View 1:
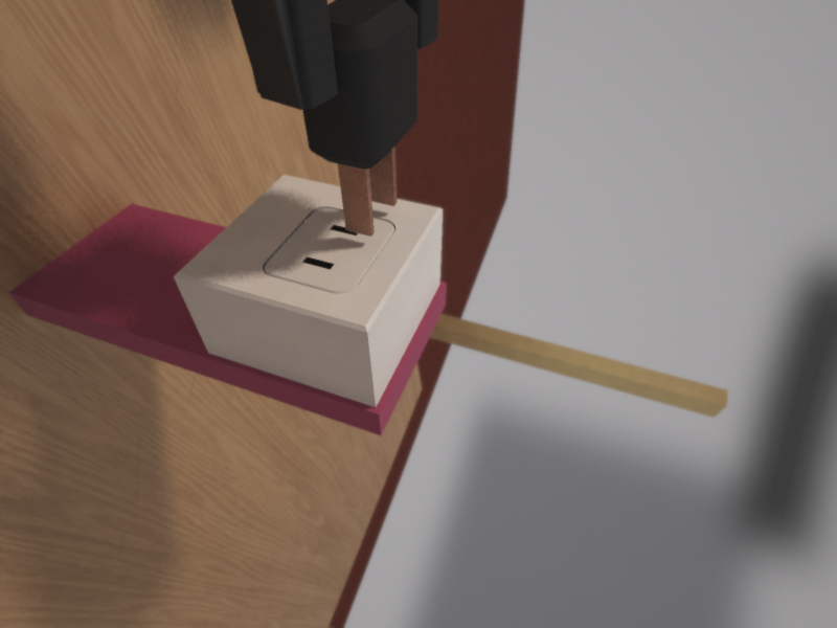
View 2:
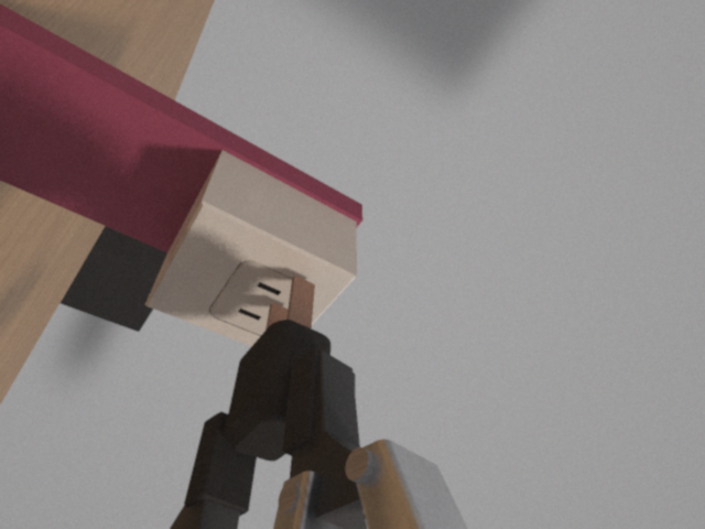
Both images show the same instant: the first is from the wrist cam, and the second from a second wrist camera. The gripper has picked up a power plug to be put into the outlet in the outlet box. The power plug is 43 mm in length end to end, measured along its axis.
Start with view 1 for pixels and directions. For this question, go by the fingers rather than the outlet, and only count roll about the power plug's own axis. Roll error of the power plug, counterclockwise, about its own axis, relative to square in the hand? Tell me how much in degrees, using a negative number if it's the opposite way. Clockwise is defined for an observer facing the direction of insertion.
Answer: 11
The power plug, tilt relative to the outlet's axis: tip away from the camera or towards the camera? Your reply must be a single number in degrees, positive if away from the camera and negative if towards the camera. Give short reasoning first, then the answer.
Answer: If it were straight, the power plug would be seen about 55° from end-on
It's seen about 55° from end-on
Its back end leans 55 - 55 = 0°
Answer: 0
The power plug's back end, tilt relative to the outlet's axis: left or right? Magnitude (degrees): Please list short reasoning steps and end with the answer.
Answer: Tip at (372, 217)
30 mm back along its center line: (361, 85)
If it were straight, that would be at (361, 85)
The difference has a component of 0.0 px right
At about 5.28 px/mm, that's 0.0 / 5.28 = 0.0 mm
Its back end leans asin(0.0 / 30) = 0° that way
Answer: 0 degrees
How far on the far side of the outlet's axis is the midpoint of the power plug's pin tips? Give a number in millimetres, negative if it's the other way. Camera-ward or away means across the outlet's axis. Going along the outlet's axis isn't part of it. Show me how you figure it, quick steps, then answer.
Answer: View 1: tip at (372, 217), outlet at (332, 246)
View 2: tip at (292, 294), outlet at (259, 301)
Let g be the gap along the axis, d the offset away from view 1's camera, and s the offset to the right in view 1
s ≈ 9.8 mm
In view 1 it looks 5.3 mm out along the axis: 0.8 g + 0.61 d - 0.03 s = 5.3
In view 2 it looks -3.8 mm out along the axis: 0.73 g - 0.67 d - 0.13 s = -3.8
Solving: g = 2.2 mm, d = 6.2 mm
Answer: 6.2
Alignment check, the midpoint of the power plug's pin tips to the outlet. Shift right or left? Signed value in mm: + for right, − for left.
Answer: -9.8
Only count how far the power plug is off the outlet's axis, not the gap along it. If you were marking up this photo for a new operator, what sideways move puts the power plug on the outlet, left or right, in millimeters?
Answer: Left, 9.8 mm
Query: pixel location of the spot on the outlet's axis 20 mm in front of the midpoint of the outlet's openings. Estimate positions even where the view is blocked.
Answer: (319, 165)
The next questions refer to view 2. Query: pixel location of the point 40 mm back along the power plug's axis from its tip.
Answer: (274, 425)
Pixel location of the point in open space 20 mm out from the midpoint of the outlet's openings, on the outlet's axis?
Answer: (248, 358)
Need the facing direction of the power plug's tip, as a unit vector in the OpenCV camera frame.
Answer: [0.00, -0.67, 0.75]
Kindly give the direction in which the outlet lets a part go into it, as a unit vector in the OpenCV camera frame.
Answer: [0.00, -0.67, 0.75]
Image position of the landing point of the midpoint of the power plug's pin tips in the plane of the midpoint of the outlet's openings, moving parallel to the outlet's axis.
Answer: (292, 288)
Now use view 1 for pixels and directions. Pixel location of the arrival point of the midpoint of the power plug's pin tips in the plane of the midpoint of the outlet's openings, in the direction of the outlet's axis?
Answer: (373, 225)
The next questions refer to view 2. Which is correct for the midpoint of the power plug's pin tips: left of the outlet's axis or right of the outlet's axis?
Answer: right
